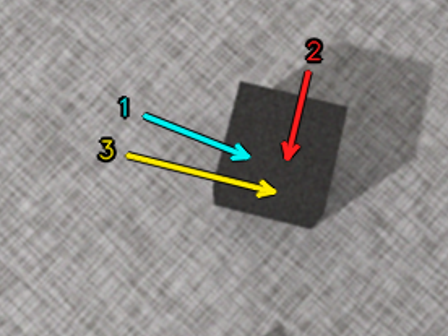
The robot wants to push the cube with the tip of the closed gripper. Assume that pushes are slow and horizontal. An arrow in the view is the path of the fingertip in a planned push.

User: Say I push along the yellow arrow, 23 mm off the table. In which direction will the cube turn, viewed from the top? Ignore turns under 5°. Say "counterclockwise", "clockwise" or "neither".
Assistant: counterclockwise
